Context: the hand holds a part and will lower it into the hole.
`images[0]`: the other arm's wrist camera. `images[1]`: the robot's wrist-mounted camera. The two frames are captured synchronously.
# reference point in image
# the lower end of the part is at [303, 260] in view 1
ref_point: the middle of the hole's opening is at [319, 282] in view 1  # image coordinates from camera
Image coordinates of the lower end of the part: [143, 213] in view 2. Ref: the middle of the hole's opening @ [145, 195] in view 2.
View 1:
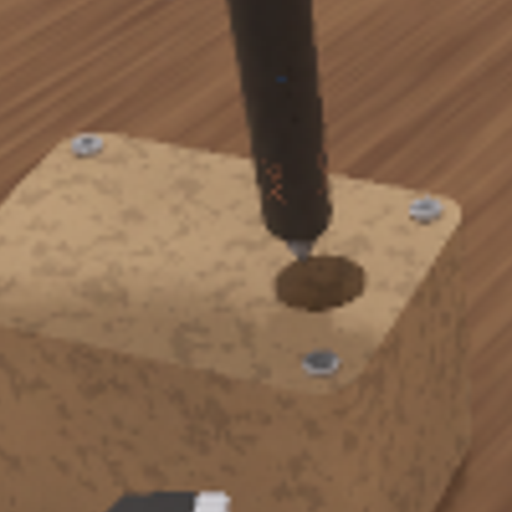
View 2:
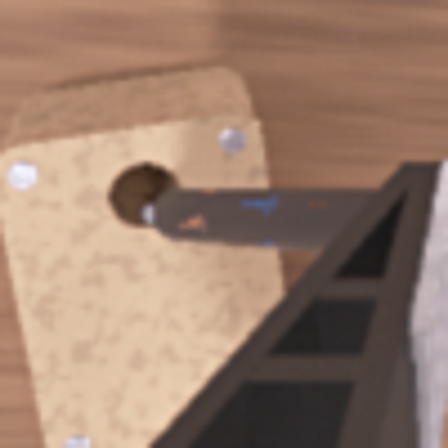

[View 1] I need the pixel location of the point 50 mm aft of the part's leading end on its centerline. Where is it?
[280, 82]
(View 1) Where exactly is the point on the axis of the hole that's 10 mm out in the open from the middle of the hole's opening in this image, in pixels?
[314, 226]
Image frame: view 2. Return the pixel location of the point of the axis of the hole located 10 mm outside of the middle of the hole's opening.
[145, 212]
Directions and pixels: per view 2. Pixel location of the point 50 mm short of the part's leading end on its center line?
[267, 218]
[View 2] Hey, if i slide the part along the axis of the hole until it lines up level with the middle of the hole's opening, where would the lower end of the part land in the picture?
[143, 208]
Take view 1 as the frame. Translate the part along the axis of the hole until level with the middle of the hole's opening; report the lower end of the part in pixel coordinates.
[305, 276]
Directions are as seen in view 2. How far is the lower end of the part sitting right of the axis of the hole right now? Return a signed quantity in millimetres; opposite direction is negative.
-0.2
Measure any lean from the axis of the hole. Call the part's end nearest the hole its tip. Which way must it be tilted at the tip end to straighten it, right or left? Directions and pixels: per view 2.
right
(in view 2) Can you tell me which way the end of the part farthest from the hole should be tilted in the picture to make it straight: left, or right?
Left
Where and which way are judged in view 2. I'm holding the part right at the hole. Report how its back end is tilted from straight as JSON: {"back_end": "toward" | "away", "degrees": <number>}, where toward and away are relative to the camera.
{"back_end": "toward", "degrees": 17}
